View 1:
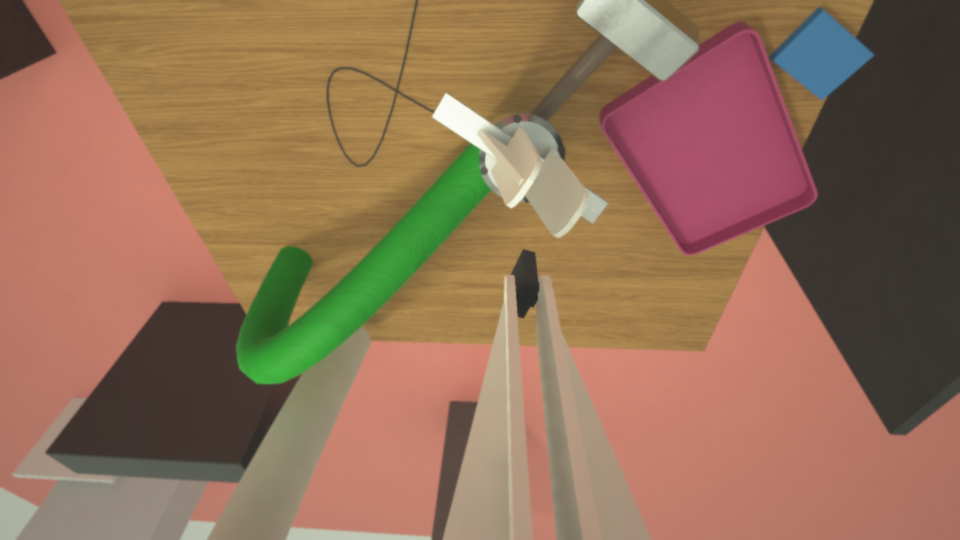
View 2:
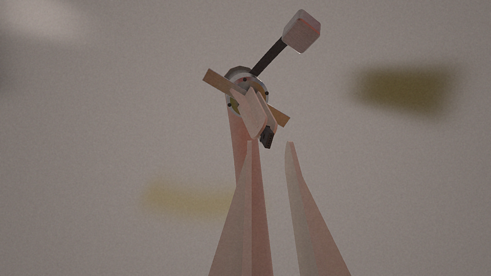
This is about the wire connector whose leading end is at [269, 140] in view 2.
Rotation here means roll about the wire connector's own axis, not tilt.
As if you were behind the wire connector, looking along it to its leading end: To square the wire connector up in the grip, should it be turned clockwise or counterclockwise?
Counterclockwise
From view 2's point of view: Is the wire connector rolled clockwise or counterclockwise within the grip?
Counterclockwise
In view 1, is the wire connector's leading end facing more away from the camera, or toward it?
Away
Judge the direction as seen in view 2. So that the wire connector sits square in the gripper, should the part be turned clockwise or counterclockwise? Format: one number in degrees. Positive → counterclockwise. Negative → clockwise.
-18
